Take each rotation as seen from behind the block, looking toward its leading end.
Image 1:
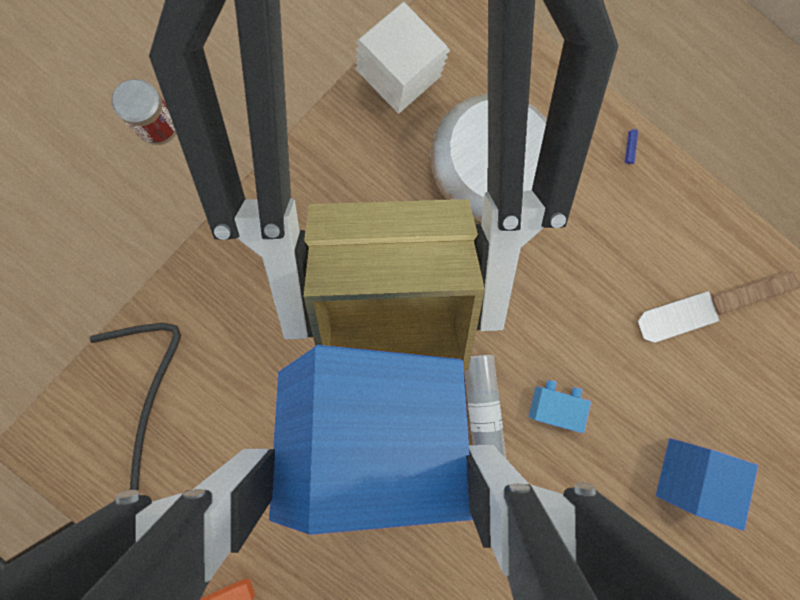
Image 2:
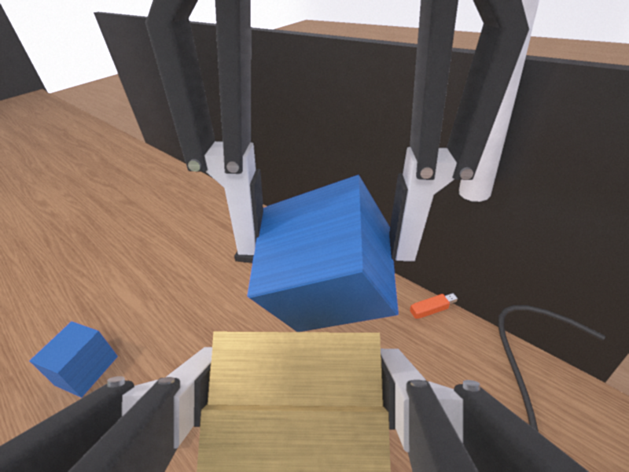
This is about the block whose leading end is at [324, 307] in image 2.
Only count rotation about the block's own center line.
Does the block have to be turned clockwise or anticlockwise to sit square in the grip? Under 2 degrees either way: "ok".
Anticlockwise

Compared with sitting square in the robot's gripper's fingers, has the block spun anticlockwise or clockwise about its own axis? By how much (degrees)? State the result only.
Clockwise, 28 degrees

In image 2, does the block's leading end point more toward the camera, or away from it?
Toward
